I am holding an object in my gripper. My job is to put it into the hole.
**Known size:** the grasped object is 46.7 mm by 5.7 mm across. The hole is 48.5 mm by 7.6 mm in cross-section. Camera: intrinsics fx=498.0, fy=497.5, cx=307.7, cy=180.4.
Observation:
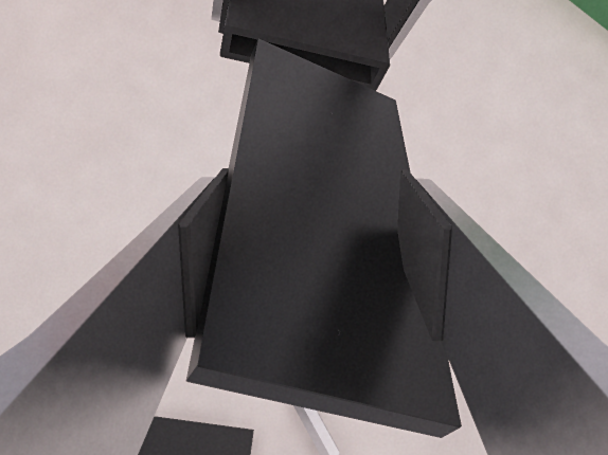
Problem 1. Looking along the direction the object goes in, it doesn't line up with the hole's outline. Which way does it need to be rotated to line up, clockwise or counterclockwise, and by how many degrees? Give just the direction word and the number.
counterclockwise 10
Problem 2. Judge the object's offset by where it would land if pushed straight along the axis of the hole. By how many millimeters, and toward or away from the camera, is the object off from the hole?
3 mm toward the camera.
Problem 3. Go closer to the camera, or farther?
Farther.
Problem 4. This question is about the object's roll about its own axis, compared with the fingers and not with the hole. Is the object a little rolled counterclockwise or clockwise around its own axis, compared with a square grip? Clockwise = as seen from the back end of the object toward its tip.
clockwise
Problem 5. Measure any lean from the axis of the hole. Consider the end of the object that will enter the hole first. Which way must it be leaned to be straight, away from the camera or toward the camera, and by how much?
Toward the camera, 12°
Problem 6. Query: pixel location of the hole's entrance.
(305, 60)
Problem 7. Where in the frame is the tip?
(325, 77)
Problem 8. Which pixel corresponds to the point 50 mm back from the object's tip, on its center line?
(328, 192)
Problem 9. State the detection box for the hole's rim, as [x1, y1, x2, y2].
[228, 33, 380, 84]
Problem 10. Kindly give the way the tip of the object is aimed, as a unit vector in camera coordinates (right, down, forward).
[0.02, -0.68, 0.73]
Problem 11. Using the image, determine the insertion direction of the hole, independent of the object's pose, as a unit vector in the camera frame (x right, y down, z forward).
[0.02, -0.82, 0.57]
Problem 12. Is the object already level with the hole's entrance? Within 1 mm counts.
no
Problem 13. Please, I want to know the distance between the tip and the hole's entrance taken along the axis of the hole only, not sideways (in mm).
11 mm
